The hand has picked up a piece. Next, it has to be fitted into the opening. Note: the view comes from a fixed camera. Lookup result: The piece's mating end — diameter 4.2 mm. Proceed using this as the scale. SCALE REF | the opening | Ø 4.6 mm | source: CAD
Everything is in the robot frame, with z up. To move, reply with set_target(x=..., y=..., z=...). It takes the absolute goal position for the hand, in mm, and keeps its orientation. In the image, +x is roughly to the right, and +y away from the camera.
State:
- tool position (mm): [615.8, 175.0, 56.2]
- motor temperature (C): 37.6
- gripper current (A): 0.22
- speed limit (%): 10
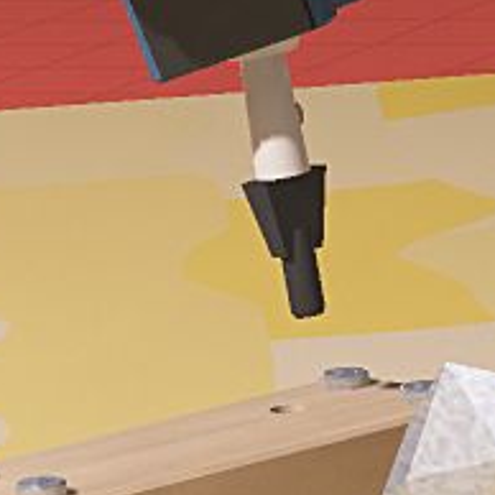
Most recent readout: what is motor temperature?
37.6 C
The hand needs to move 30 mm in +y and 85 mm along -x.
set_target(x=530.8, y=205.0, z=56.2)
